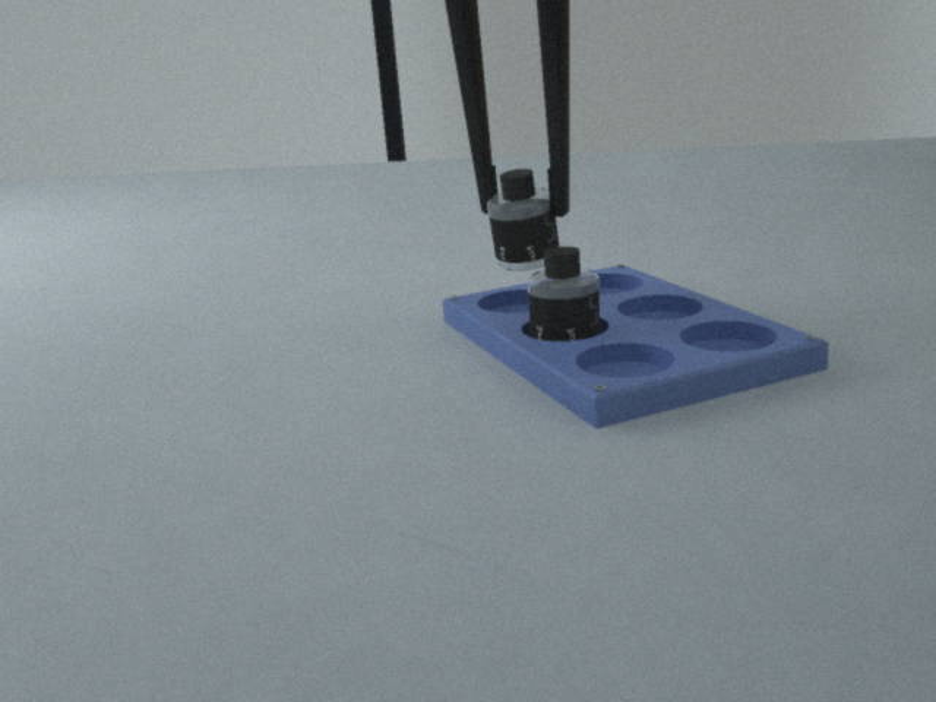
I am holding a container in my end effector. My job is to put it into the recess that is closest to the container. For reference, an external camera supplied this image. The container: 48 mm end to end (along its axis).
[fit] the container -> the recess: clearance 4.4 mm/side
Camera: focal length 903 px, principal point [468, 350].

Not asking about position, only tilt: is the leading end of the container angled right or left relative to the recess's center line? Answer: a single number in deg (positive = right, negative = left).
5
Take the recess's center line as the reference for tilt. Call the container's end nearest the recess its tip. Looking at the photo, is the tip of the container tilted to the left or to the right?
To the right.
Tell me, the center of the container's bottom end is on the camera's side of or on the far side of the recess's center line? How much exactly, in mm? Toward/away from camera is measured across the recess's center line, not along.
Hard to tell from this view: somewhere between 13.0 mm to the camera's side and 0.0 mm. A closer look or another angle would help.
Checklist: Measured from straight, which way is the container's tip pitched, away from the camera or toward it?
The tip is pitched 6° away from the camera.
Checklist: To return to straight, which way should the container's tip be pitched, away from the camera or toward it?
The tip should be pitched 6° toward the camera.
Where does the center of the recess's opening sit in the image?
[516, 300]
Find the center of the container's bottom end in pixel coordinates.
[528, 260]
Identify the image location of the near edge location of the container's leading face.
[529, 270]
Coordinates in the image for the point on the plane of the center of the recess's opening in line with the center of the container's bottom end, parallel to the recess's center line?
[531, 301]
